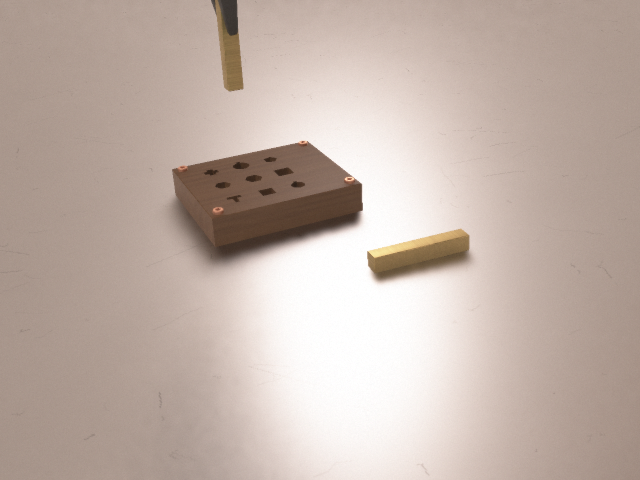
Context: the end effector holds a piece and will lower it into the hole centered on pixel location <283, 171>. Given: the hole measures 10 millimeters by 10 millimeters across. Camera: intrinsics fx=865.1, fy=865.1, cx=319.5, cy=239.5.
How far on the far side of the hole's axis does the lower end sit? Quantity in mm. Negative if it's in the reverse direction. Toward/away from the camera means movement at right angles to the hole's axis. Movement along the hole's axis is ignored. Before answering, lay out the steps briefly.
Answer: Lower end at (233, 88), hole at (283, 171)
Gap along the axis ≈ 55.4 mm
Pushed straight in, it lands at (242, 176)
Its miss has a component of 1.7 px closer to the camera
Scale that way ≈ 0.65 px/mm
Offset = 1.7 / 0.65 = 2.6 mm
=> -2.6
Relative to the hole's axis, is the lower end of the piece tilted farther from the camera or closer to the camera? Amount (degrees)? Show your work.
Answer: If it were straight, the piece would be seen about 72° from end-on
It's seen about 72° from end-on
Its rear end leans 72 - 72 = 0°
=> 0°
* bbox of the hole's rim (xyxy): [273, 167, 294, 176]
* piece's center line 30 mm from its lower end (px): (228, 36)
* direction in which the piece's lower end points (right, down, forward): [0.05, 0.88, 0.48]
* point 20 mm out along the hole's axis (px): (281, 140)
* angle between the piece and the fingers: 6°
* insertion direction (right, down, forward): [0.05, 0.88, 0.47]
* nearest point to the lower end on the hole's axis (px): (277, 83)
